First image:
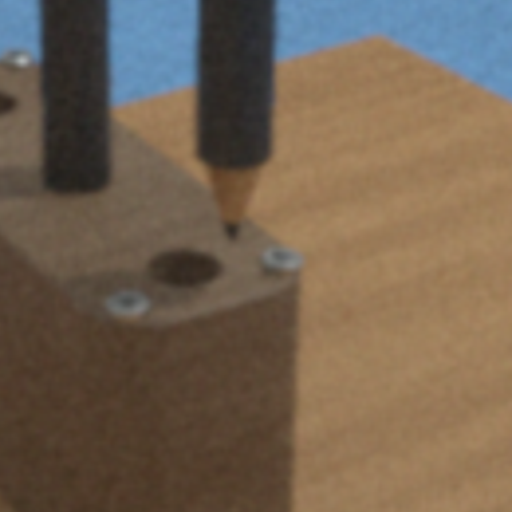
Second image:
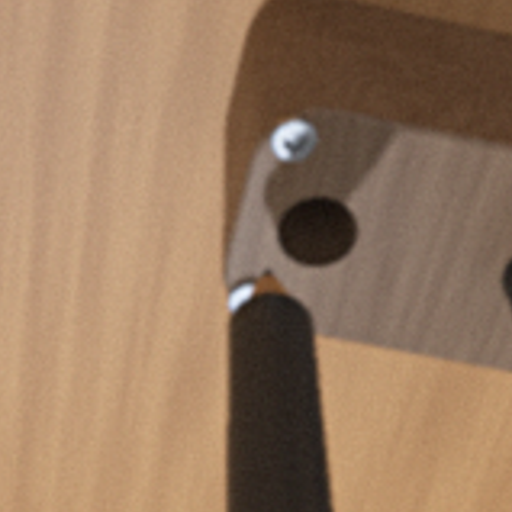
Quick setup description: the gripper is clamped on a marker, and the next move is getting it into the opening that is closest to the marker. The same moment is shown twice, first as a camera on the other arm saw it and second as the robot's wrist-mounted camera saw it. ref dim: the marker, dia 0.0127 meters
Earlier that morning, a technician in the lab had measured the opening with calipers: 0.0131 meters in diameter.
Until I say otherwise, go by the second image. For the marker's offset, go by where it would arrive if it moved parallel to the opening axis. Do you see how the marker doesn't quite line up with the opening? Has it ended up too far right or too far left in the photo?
It's ended up too far left.
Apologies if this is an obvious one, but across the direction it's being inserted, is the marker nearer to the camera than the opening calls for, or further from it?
further
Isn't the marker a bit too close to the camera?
No
